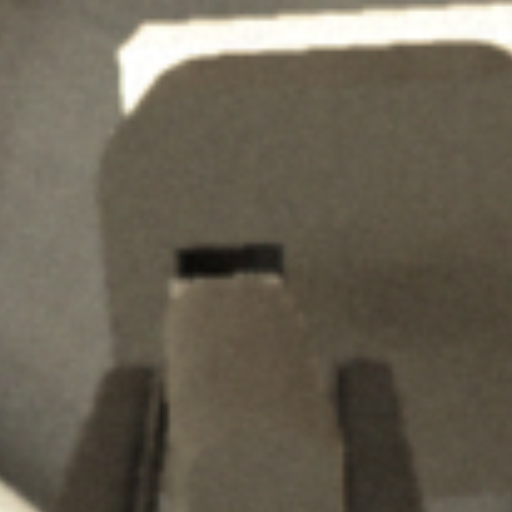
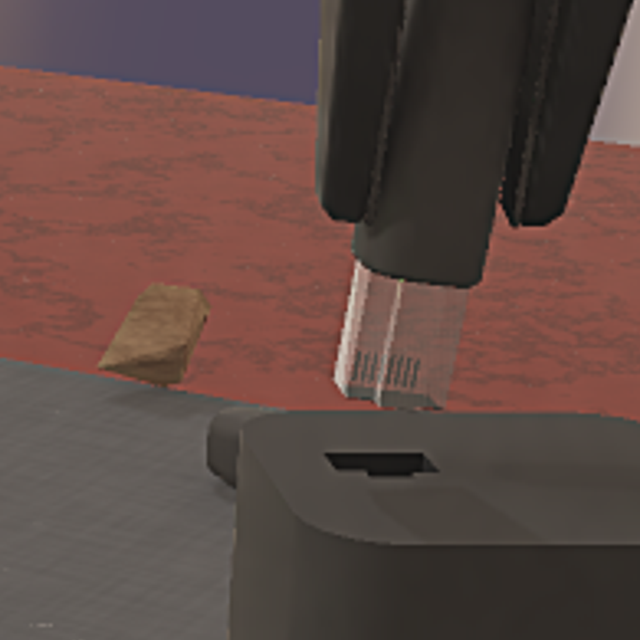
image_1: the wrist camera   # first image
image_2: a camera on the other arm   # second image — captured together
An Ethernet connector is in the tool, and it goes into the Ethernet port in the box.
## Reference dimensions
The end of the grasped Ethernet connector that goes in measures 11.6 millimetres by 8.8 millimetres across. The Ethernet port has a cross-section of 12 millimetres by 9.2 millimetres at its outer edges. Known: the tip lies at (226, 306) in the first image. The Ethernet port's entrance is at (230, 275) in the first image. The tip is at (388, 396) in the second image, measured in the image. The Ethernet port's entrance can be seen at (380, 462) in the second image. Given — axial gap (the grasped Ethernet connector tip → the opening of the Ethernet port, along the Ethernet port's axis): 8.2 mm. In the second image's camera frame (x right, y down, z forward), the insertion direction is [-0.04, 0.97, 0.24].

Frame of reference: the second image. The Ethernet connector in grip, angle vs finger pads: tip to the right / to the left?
left
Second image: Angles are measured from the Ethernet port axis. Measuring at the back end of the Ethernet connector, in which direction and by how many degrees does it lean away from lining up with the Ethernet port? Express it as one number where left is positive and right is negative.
-7°
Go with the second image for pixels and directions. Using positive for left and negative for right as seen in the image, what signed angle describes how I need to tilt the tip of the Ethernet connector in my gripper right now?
-7°
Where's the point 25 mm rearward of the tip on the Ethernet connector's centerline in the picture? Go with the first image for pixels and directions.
(240, 381)
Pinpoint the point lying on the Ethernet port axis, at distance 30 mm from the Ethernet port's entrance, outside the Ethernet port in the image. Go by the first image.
(210, 359)
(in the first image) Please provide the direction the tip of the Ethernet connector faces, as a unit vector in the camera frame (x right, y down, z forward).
[-0.18, -0.09, 0.98]
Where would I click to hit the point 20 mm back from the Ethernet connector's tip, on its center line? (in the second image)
(422, 226)
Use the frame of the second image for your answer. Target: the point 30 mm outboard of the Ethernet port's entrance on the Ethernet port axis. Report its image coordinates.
(401, 207)
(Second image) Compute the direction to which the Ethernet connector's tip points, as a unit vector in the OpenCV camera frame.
[-0.16, 0.96, 0.23]
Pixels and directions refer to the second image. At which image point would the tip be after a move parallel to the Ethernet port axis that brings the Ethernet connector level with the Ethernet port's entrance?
(383, 465)
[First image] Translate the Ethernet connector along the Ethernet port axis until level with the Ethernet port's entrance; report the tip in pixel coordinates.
(231, 285)
